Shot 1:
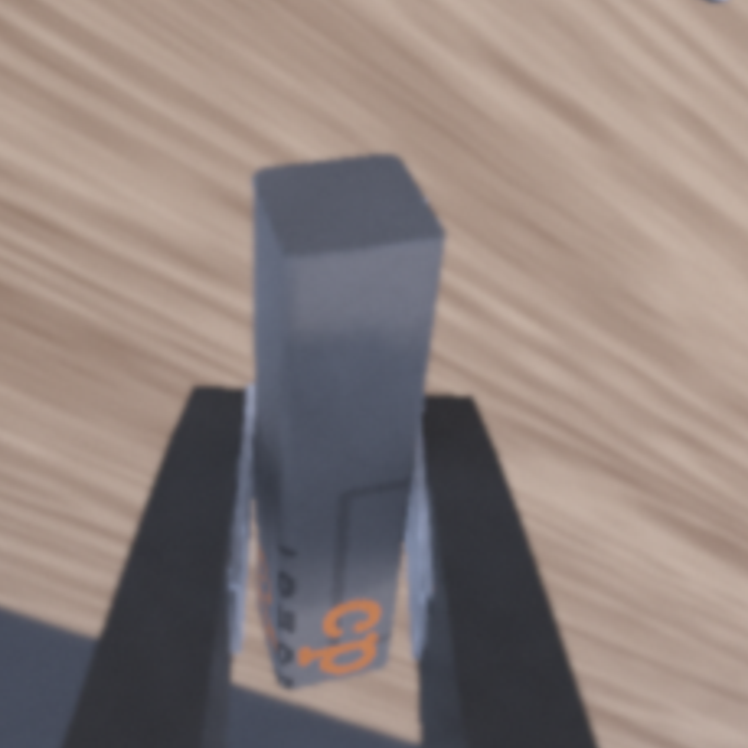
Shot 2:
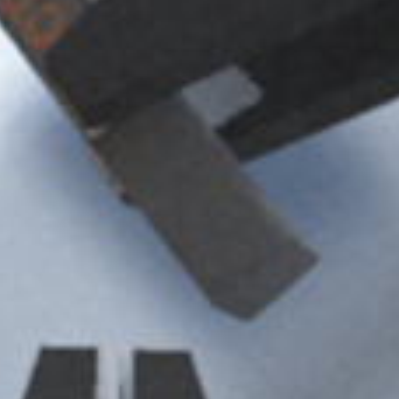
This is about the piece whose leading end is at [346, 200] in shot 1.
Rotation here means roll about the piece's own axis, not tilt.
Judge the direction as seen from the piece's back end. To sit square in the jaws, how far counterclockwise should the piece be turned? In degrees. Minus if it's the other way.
16

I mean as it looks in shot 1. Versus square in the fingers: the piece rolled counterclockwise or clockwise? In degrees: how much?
Counterclockwise, 16°
